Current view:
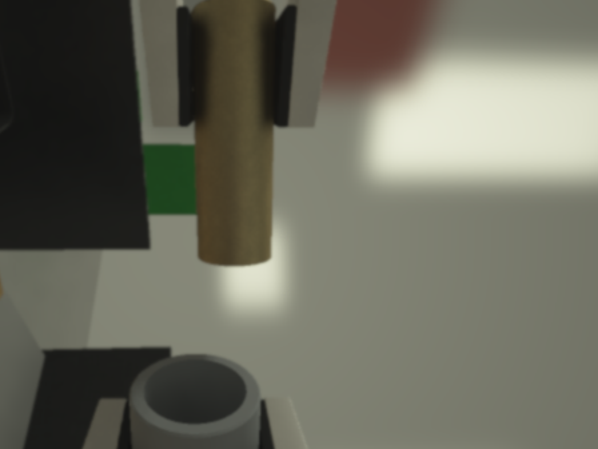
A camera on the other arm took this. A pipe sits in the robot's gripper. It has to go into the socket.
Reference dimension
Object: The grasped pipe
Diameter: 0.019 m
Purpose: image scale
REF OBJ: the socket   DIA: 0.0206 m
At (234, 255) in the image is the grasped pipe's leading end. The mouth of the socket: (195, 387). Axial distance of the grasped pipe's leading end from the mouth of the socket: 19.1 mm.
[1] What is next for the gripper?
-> Move the pipe 8.4 mm to the left and 28.4 mm nearer to the camera. Then slide it straight in.

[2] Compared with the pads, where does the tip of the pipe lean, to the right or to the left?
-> right

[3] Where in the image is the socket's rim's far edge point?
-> (198, 359)

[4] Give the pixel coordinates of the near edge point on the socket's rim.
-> (191, 424)

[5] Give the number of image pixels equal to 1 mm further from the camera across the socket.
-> 3.1

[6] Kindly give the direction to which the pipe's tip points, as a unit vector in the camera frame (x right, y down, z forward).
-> [0.02, 0.97, 0.23]

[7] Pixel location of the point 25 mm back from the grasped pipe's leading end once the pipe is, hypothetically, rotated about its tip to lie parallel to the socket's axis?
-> (236, 156)

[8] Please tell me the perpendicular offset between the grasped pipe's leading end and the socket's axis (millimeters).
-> 29.7
